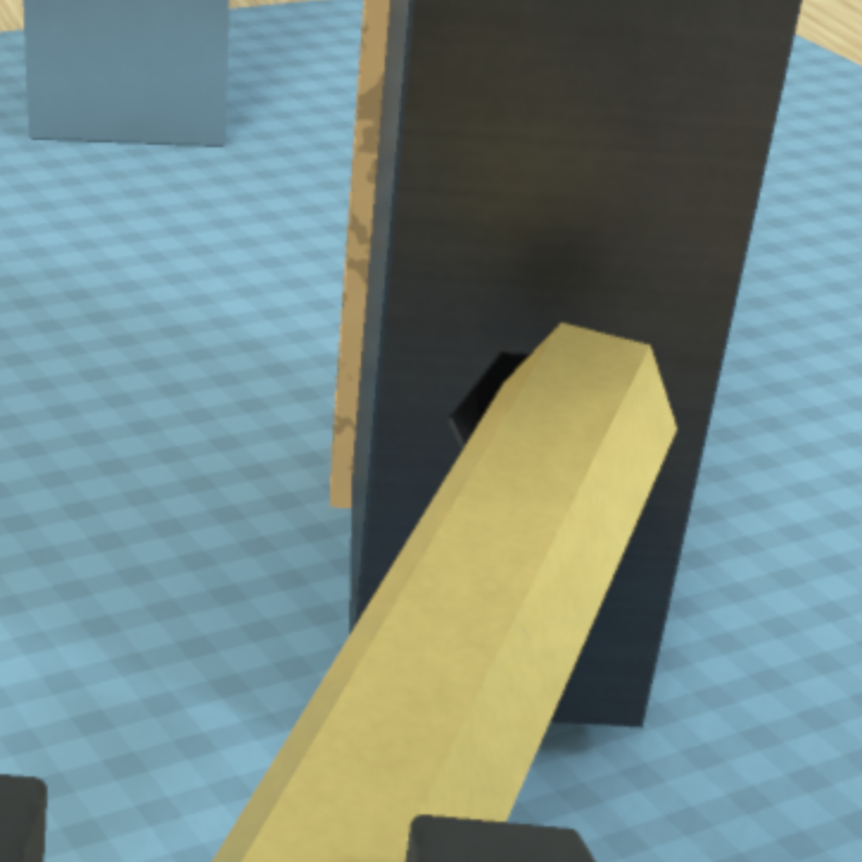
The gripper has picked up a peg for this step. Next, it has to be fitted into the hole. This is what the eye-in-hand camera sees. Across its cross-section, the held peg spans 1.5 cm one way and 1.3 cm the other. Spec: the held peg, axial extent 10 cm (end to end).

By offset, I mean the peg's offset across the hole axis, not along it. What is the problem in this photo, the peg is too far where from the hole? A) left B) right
B
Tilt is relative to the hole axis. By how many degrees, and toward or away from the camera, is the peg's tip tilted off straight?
4.8 degrees, away from the camera.
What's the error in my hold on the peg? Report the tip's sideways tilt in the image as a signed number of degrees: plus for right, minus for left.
17.5°
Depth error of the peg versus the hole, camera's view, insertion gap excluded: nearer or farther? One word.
nearer
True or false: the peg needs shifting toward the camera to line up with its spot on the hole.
False
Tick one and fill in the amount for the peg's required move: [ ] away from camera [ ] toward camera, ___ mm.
Away from camera, 7.9 mm
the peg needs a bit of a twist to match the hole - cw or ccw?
ccw
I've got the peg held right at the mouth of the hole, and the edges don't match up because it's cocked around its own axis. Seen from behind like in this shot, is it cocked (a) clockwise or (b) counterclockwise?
a
